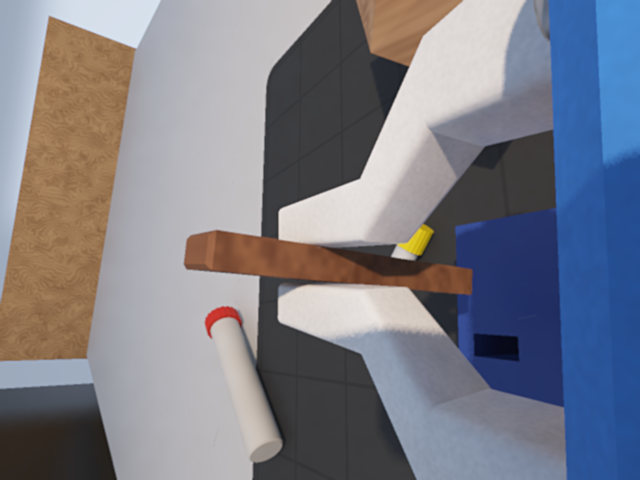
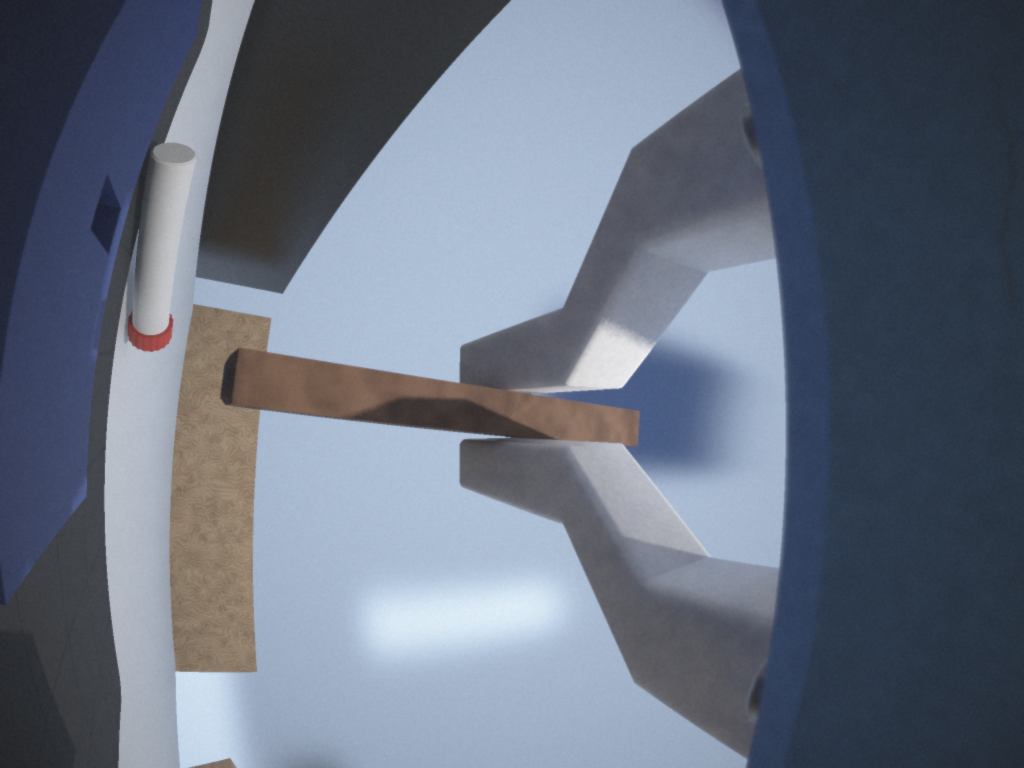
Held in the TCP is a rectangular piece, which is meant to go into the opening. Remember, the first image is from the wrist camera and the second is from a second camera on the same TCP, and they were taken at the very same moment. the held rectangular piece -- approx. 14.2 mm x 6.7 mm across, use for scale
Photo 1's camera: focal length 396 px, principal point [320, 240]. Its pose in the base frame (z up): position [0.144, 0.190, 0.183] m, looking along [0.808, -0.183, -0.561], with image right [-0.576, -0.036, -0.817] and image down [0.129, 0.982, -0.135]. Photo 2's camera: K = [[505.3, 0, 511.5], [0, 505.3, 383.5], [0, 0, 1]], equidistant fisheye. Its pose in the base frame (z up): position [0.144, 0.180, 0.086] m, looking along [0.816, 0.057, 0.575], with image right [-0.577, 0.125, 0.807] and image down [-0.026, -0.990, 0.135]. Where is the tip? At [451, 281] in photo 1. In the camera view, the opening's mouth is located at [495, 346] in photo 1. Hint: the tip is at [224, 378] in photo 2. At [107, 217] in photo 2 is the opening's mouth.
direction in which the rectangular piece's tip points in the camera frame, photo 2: [-0.81, -0.14, -0.57]
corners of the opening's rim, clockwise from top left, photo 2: [107, 173], [121, 208], [108, 255], [90, 229]
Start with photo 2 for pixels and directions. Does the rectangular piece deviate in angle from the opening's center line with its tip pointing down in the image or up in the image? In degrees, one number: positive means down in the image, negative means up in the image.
0.0
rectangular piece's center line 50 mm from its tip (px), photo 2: [528, 418]
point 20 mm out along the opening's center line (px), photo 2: [242, 244]
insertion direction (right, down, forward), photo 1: [0.82, 0.13, 0.56]
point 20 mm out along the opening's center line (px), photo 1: [453, 347]
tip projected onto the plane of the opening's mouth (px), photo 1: [494, 286]
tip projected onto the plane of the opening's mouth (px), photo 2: [77, 355]
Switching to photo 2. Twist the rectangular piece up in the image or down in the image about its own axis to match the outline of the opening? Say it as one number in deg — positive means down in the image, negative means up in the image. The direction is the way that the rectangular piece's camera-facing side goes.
+4.4
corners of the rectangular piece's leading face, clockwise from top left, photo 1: [434, 272], [471, 273], [470, 291], [433, 289]
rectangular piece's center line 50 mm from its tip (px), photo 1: [300, 263]
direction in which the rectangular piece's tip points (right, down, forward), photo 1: [0.82, 0.13, 0.56]
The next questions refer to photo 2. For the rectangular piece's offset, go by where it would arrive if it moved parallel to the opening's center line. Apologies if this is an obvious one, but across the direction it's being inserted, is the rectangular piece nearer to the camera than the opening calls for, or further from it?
nearer
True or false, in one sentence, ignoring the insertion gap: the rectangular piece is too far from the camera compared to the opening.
False, it is not too far from the camera.
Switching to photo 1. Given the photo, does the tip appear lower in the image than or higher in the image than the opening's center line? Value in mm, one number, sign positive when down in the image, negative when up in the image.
-18
